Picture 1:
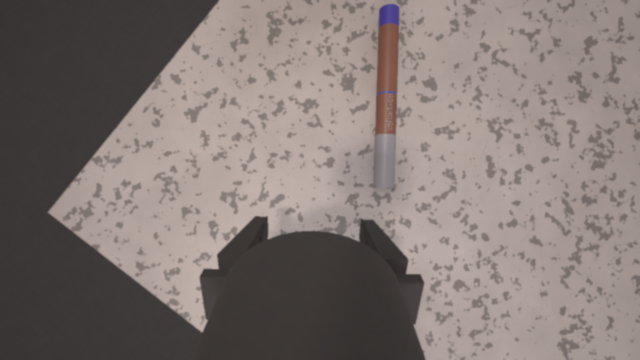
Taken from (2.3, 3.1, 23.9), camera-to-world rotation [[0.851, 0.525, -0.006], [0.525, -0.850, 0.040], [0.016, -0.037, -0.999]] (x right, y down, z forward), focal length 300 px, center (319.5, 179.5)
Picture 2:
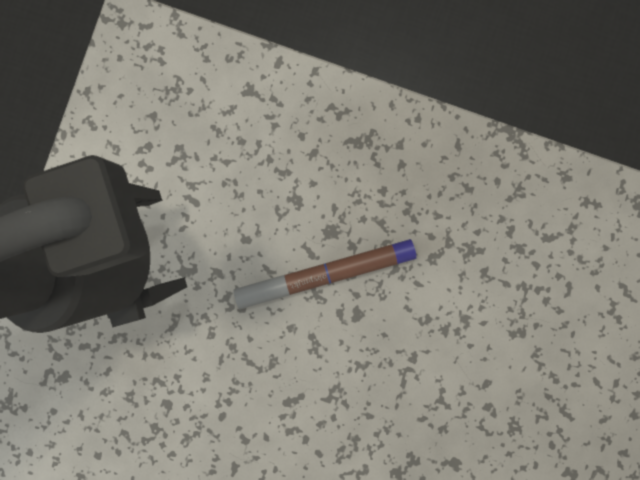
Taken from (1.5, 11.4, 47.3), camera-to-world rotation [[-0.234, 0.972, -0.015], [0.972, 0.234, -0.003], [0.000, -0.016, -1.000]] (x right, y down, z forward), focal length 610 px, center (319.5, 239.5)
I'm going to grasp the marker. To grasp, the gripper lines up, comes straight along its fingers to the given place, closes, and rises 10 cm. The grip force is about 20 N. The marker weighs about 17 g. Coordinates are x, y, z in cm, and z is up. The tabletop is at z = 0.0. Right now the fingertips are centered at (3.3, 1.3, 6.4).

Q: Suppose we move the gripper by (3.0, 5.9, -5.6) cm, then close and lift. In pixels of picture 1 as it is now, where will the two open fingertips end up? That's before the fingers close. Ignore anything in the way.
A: (352, 172) and (420, 174)

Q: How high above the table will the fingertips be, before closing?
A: 0.8 cm

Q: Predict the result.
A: It's held firmly, and lifts cleanly.

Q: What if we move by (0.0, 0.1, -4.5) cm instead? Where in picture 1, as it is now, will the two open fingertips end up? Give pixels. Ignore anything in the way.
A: (278, 217) and (350, 219)

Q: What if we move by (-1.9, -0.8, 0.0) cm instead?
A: (233, 219) and (324, 222)

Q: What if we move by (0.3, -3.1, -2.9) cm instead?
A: (254, 261) and (332, 263)
